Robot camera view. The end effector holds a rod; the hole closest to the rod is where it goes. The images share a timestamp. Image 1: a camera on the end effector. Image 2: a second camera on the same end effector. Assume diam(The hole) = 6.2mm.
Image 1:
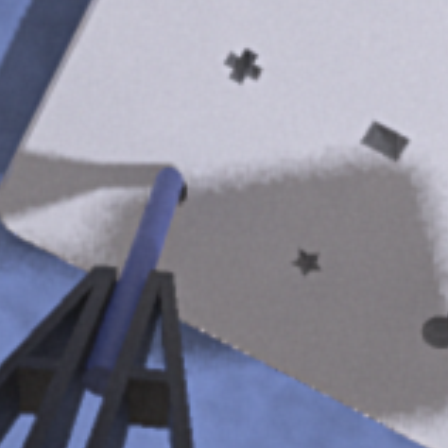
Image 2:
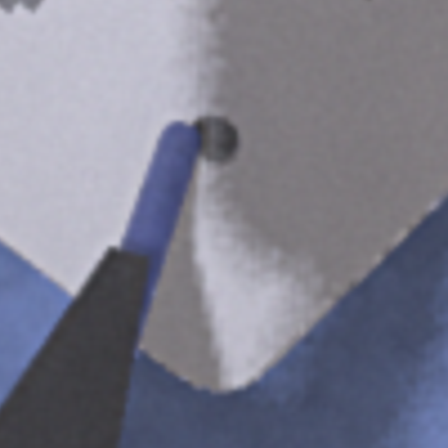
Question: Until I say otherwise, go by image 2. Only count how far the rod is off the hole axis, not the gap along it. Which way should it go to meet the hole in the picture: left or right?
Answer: Right

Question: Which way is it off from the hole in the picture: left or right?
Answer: Left

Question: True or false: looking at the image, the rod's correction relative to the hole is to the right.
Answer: True
